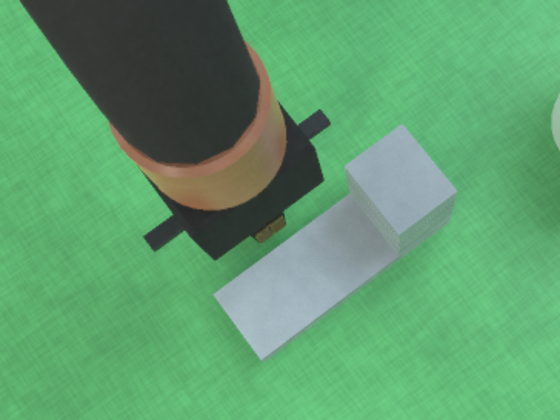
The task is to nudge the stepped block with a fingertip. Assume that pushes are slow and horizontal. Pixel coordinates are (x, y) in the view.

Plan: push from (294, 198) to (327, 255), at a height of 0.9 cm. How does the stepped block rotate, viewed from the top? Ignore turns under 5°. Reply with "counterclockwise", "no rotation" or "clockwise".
counterclockwise
